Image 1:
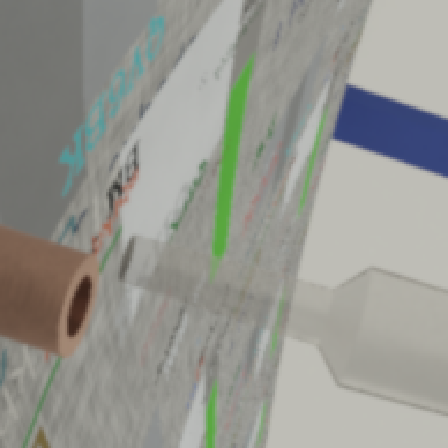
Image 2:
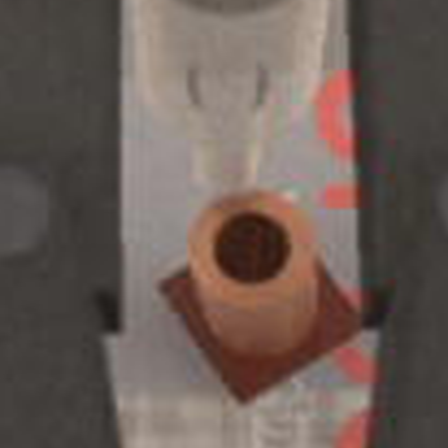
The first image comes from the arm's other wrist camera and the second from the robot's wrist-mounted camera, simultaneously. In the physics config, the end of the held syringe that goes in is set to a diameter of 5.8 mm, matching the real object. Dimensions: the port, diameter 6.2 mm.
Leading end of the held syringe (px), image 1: [127, 257]
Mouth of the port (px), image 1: [79, 306]
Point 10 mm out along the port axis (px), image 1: [171, 336]
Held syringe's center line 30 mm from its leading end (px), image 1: [409, 342]
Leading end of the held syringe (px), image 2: [225, 172]
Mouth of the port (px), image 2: [251, 248]
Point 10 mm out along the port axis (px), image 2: [246, 219]
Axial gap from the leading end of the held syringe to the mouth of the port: 3 mm
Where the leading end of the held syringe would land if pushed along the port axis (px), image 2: [227, 181]
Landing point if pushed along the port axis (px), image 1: [100, 249]

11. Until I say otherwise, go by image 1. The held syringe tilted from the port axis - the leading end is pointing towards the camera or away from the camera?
Towards

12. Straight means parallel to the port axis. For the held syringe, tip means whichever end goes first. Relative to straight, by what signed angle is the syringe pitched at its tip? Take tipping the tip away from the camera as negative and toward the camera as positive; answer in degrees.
+4.0°

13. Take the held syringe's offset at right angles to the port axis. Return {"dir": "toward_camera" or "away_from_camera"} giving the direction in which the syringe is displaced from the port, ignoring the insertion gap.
{"dir": "away_from_camera"}

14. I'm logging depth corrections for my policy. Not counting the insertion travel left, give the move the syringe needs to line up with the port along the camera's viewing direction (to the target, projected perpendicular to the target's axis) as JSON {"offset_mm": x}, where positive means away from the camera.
{"offset_mm": -1}

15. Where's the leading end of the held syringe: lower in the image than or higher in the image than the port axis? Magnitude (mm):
Higher, 6 mm

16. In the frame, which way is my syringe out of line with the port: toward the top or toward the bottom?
top
